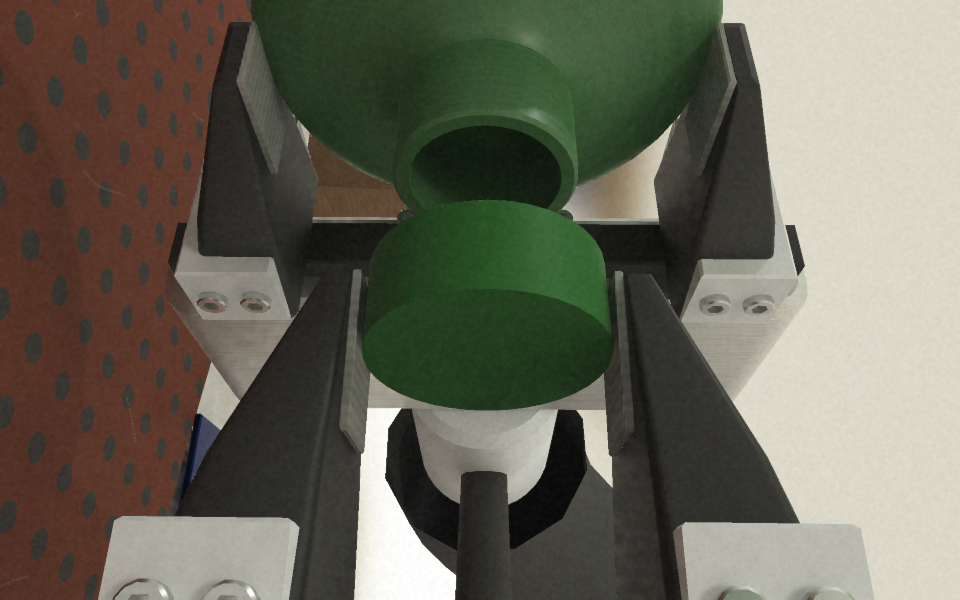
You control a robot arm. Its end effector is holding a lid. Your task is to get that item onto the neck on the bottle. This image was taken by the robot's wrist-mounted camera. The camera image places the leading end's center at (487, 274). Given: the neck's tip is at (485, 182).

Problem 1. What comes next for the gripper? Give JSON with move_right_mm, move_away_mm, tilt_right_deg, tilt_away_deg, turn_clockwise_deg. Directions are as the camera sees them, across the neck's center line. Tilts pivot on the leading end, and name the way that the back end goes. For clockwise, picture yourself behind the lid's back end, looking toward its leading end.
{"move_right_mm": -0.4, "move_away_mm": -6.6, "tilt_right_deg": 0, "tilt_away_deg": 0, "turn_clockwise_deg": 0}

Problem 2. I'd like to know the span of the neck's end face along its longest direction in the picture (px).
179 px

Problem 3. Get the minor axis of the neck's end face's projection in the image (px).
121 px

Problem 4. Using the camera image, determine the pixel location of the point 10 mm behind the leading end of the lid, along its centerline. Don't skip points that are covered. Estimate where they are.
(487, 336)

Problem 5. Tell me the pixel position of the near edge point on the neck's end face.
(485, 115)

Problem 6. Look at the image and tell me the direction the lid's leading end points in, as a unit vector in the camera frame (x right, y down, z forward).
[0.00, -0.84, 0.54]

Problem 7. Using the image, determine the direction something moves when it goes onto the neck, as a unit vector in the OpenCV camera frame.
[0.01, -0.84, 0.55]

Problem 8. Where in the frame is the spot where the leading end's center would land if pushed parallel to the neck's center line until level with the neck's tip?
(487, 212)
